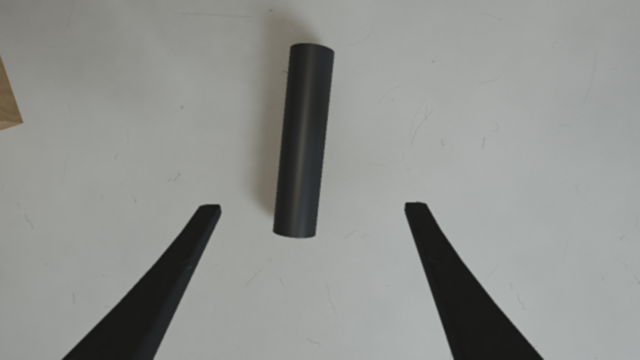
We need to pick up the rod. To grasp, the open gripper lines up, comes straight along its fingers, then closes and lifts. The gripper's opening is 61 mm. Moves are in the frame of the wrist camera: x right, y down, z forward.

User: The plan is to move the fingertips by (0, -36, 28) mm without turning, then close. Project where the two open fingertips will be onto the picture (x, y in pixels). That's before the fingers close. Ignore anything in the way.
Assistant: (242, 116) and (388, 113)

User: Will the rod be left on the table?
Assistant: No

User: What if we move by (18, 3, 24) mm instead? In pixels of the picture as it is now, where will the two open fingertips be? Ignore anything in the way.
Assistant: (282, 212) and (434, 210)

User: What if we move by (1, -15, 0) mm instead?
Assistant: (223, 164) and (407, 161)

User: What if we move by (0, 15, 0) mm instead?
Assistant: (221, 253) and (404, 252)

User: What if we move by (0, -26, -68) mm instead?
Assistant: (71, 57) and (538, 44)

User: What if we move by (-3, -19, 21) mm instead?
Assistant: (228, 157) and (382, 154)

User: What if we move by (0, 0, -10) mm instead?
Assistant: (211, 212) and (412, 210)

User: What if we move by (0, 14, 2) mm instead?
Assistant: (222, 249) and (403, 248)
